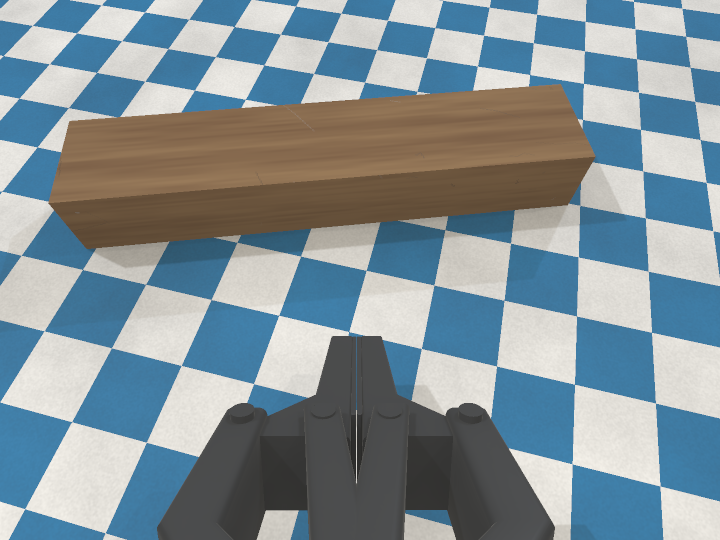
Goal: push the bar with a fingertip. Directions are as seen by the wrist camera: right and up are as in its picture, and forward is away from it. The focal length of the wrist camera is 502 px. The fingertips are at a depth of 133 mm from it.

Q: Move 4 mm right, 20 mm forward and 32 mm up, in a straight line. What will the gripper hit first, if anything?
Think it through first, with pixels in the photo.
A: Path of the gripper's tip: [356, 365] to [371, 245]
Height above the table: 13 mm to 13 mm
Nothing is in the way.
Answer: Nothing

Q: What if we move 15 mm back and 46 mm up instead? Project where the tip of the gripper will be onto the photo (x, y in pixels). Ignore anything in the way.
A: [356, 181]
